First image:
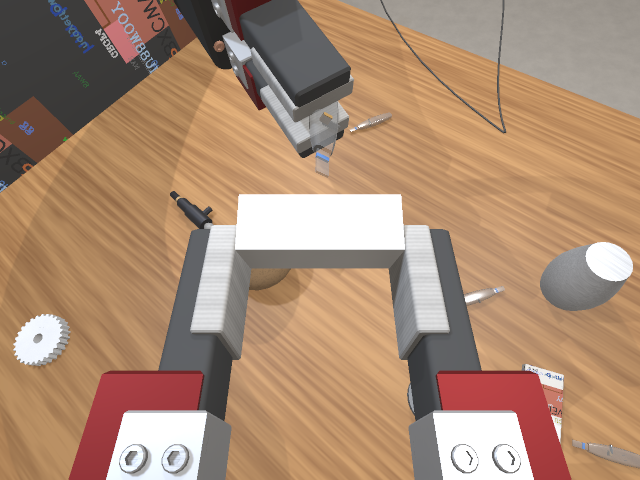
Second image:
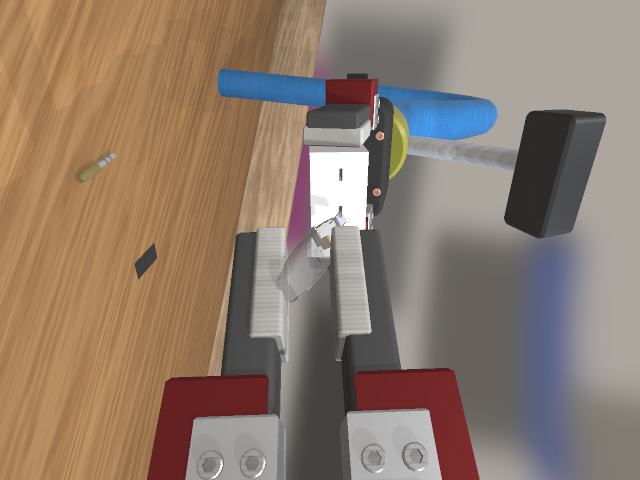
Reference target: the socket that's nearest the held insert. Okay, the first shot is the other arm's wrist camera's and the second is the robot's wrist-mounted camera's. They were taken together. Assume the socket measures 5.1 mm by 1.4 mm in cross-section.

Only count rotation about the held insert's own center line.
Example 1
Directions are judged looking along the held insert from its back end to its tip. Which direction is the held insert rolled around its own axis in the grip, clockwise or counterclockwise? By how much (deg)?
30.2° counterclockwise
